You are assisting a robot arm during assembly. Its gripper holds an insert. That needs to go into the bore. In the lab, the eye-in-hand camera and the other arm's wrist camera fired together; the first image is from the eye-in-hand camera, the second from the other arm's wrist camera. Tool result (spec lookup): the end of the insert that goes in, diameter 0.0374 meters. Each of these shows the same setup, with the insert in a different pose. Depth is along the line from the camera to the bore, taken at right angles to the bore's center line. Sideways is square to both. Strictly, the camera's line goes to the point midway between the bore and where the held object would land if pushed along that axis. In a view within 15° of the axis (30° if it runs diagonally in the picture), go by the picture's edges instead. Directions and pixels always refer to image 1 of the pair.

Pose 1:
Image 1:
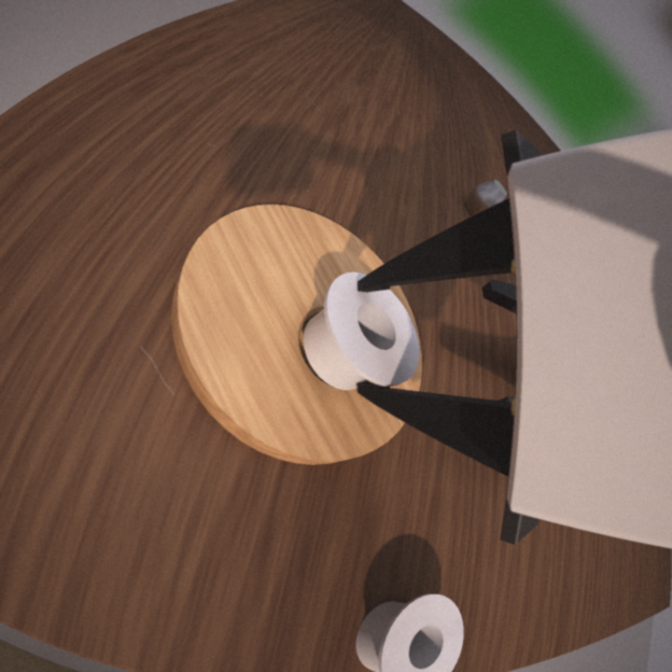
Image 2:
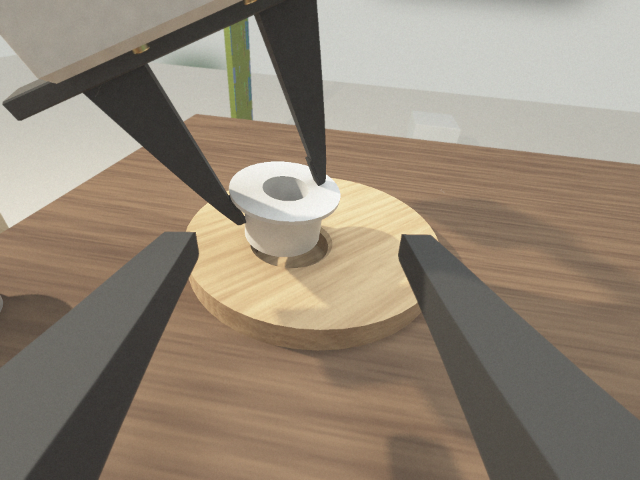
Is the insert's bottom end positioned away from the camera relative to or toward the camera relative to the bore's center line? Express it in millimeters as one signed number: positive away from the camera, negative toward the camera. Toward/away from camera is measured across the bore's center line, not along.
-4.8
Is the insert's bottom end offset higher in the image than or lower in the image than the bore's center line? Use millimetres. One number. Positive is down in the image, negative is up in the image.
1.9
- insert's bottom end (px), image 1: [338, 350]

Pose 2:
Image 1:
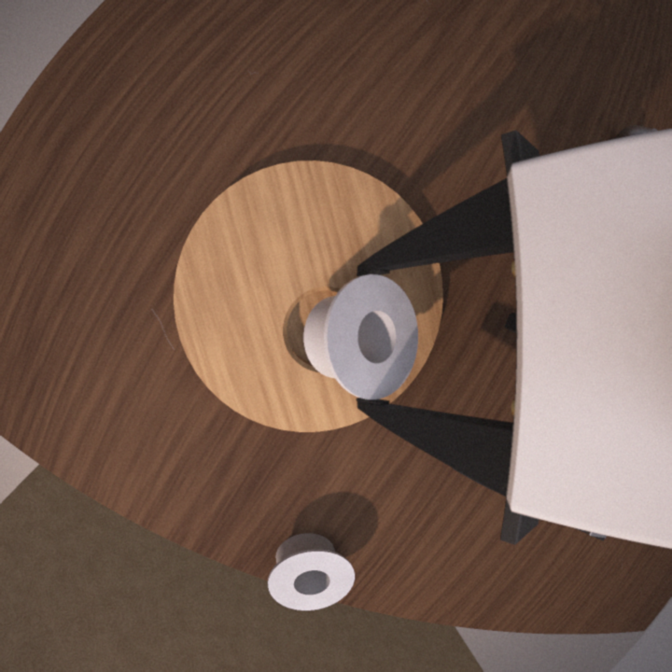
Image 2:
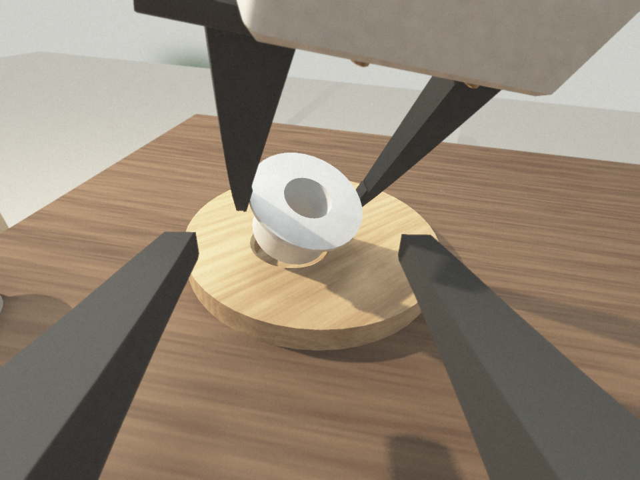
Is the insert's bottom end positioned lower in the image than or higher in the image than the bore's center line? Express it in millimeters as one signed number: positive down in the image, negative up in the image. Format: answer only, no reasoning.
1.9
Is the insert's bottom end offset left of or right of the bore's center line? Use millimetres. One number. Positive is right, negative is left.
3.6
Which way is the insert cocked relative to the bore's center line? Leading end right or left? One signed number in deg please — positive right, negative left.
-26
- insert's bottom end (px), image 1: [338, 337]

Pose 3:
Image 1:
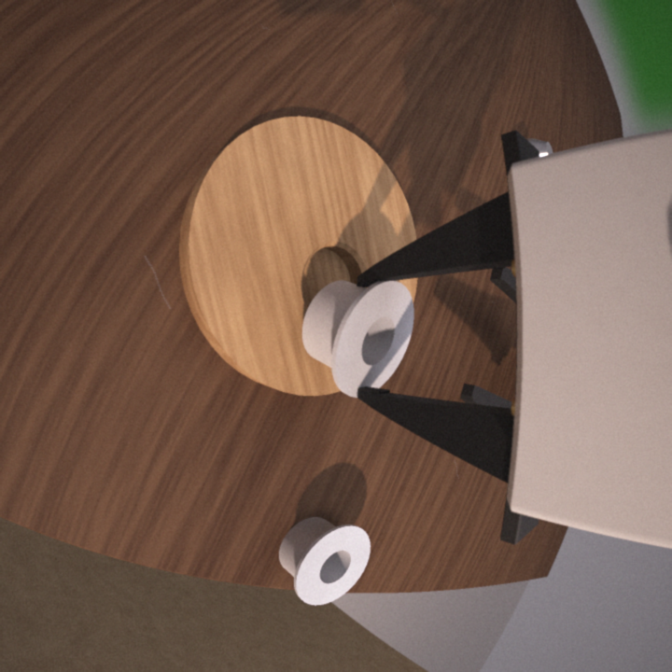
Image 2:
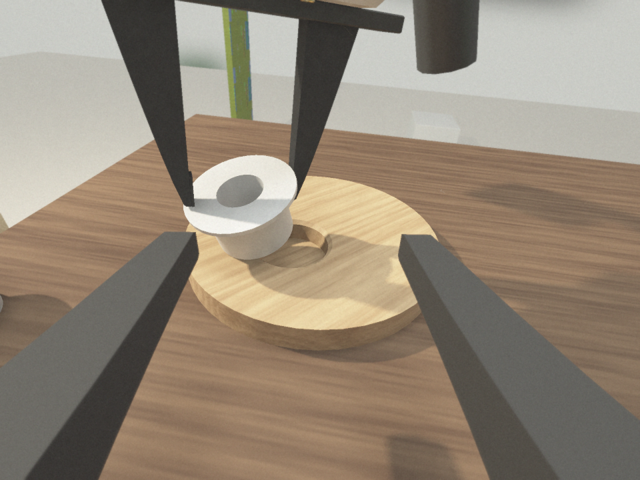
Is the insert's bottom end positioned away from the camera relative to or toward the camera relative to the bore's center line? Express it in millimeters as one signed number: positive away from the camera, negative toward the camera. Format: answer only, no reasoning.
-7.1
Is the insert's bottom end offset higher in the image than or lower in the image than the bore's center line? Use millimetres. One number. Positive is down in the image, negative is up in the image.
16.4
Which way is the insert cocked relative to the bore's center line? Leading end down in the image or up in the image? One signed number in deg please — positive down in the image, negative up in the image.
-16
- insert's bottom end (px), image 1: [333, 321]

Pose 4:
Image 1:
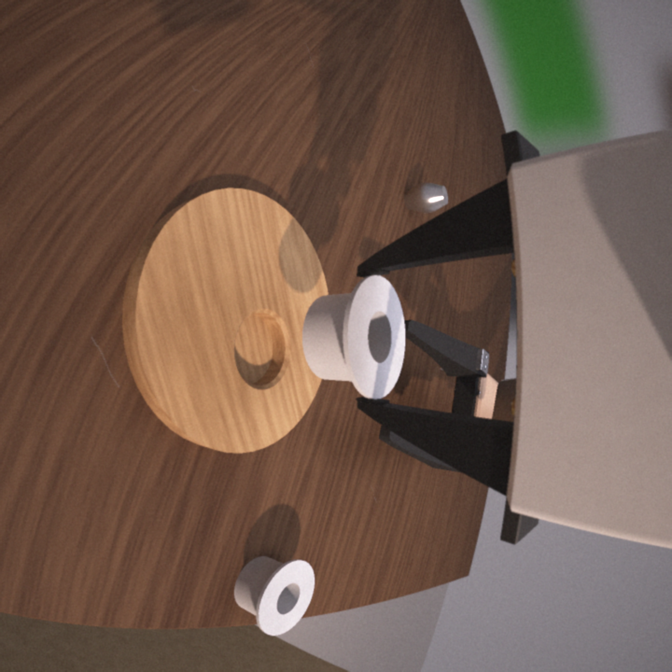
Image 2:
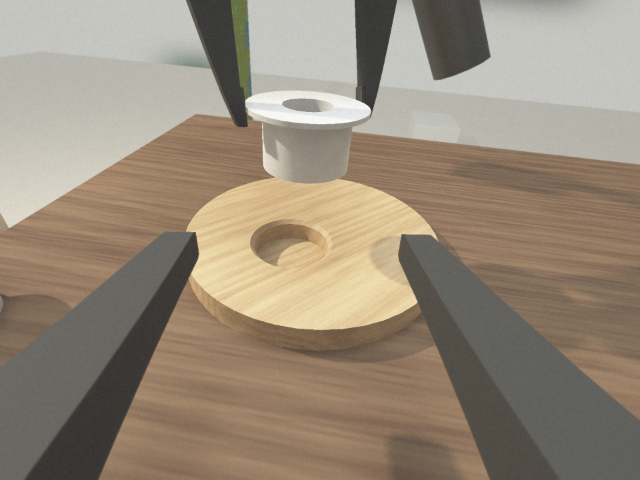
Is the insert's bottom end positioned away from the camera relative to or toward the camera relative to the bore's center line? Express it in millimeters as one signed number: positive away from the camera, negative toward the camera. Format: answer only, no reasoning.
-1.1
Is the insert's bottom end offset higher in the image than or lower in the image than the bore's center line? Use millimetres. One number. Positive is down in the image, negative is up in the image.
-5.9
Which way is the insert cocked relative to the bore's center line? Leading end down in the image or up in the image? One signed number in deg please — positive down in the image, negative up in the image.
0
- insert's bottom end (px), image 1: [328, 337]

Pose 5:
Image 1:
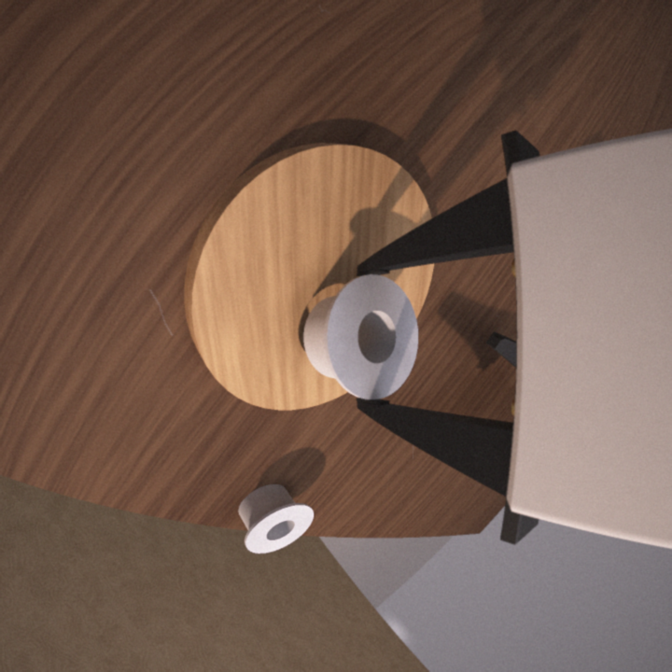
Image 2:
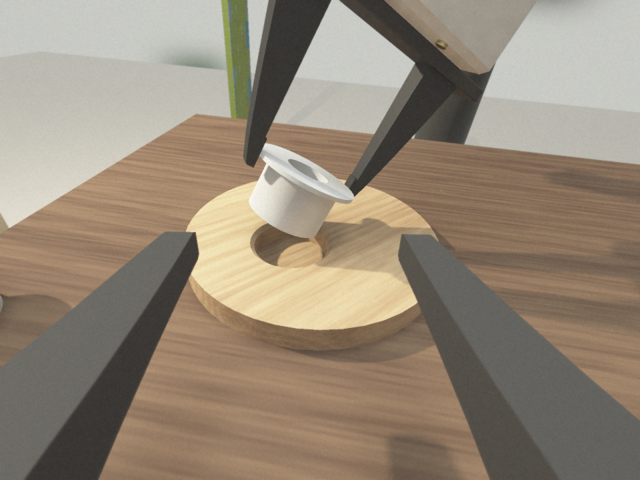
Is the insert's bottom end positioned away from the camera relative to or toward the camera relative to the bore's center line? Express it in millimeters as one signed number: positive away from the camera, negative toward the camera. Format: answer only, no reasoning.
-4.2
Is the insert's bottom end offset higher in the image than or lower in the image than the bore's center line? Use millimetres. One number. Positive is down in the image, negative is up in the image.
5.0
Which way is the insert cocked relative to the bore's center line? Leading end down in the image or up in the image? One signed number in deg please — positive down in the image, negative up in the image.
23
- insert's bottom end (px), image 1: [338, 337]
